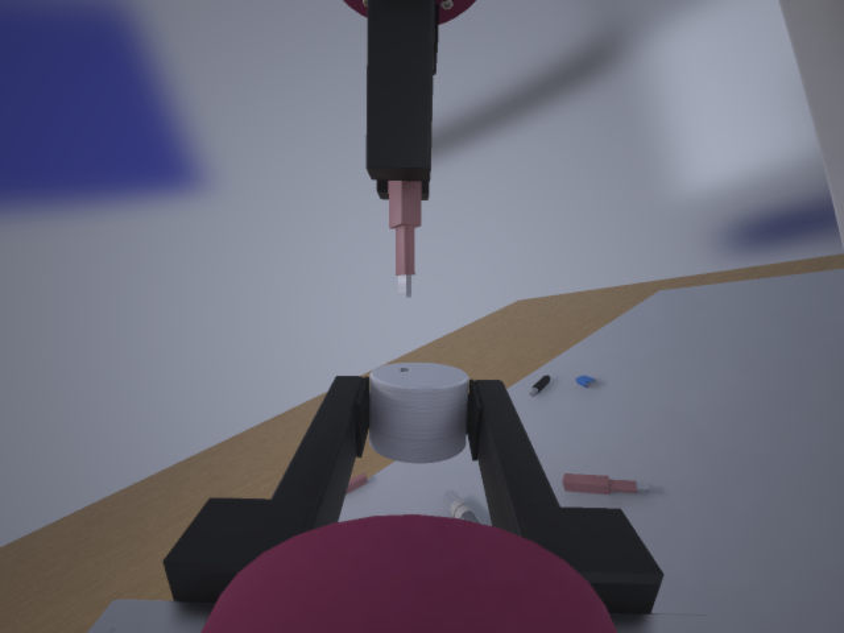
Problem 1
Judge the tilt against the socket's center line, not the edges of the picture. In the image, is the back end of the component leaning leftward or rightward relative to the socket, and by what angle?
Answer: Leftward, 2°
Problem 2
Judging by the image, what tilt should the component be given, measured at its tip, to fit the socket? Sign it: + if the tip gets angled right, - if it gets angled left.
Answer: -2°
